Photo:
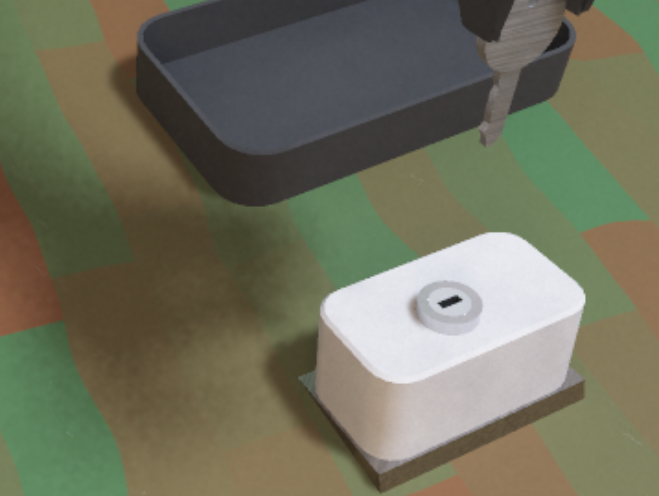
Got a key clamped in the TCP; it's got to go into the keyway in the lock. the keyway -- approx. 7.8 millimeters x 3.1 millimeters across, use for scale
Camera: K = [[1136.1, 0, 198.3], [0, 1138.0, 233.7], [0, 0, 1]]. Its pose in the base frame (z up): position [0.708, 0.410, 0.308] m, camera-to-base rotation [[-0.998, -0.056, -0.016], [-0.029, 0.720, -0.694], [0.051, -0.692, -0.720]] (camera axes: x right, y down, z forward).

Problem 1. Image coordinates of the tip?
[485, 143]
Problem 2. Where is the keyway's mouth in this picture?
[449, 301]
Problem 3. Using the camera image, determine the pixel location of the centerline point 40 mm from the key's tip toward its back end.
[524, 13]
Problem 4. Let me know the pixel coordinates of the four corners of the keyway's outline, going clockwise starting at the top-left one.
[436, 303], [456, 294], [463, 300], [442, 308]
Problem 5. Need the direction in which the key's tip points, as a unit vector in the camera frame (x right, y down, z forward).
[-0.08, 0.77, 0.63]
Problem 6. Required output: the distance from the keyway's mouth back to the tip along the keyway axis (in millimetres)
61.2 mm
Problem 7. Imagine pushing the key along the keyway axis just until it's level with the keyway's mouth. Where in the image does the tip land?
[458, 309]
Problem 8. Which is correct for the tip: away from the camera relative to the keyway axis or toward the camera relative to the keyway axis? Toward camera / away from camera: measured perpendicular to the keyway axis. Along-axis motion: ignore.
Toward
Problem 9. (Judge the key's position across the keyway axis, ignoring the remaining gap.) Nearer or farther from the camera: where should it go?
farther
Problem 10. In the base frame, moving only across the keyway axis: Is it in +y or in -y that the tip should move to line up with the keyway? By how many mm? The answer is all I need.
-y, 3.7 mm
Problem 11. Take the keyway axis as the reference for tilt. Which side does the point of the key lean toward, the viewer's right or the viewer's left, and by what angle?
The viewer's left, 6°
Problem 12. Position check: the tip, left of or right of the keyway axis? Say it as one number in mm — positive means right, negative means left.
2.8
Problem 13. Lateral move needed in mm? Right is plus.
-2.8 mm
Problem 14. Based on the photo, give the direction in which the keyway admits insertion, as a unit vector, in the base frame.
[-0.07, 0.13, -0.99]
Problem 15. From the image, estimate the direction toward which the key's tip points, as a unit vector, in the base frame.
[0.03, 0.12, -0.99]
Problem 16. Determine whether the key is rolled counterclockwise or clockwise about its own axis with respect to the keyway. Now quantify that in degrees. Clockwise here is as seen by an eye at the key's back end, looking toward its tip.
Can't tell exactly from this view: somewhere between 17° clockwise and 12° counterclockwise. I'd look again from closer, or from another side.
